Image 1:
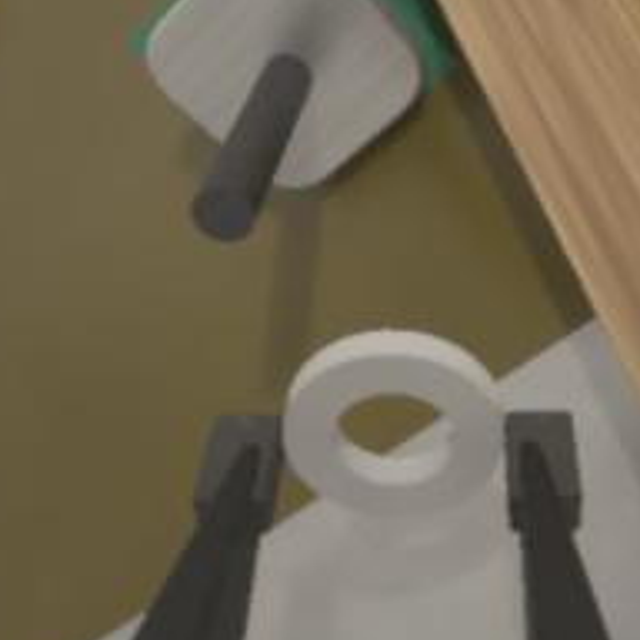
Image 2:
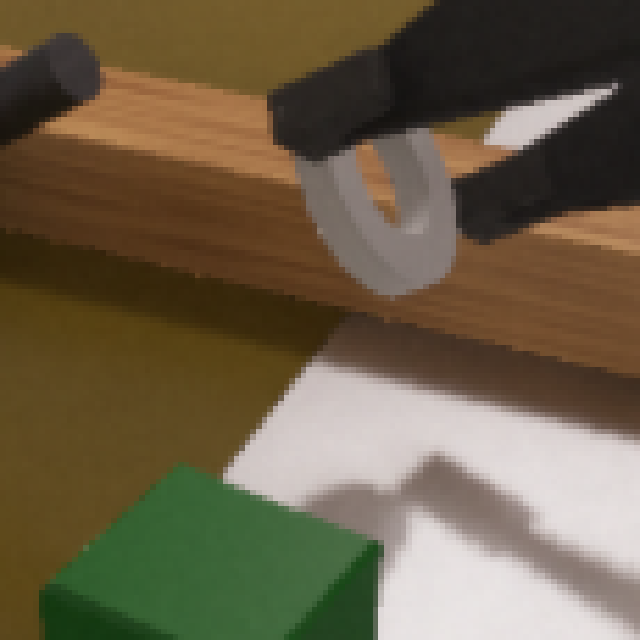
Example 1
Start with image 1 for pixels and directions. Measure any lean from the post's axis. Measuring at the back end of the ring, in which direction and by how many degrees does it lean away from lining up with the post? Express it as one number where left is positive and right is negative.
-3°
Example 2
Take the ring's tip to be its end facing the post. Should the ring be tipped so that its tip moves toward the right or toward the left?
Its tip should move toward the right.
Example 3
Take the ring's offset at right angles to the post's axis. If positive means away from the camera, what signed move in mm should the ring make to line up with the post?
-9.2 mm
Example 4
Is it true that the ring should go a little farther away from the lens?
No
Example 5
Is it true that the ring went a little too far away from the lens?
Yes
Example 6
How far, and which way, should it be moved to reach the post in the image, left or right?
36.8 mm left
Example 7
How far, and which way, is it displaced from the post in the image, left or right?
36.8 mm right
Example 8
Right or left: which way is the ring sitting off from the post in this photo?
right
